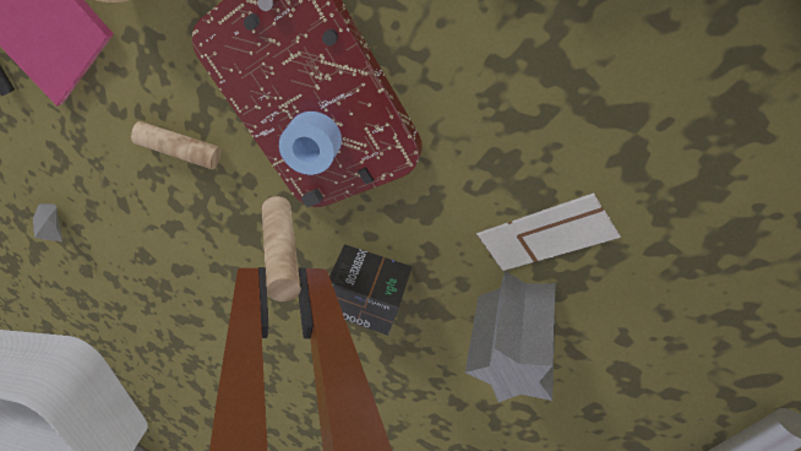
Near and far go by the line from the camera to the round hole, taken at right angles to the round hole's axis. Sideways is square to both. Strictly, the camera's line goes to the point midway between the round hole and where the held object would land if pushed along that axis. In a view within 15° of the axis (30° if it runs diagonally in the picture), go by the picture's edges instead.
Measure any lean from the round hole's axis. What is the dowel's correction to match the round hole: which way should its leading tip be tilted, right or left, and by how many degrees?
Right, 23 degrees
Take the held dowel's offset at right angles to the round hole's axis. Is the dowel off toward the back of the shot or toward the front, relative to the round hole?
Toward the back
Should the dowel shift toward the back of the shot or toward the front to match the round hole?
Toward the front
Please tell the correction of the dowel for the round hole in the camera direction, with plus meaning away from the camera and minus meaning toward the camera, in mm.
-12 mm
